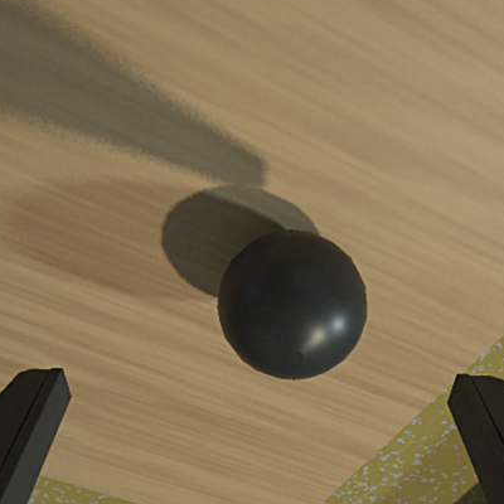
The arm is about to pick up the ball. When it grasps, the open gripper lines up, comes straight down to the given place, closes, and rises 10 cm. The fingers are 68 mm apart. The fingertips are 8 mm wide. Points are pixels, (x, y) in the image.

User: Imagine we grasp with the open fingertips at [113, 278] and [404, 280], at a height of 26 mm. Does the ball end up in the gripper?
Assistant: No
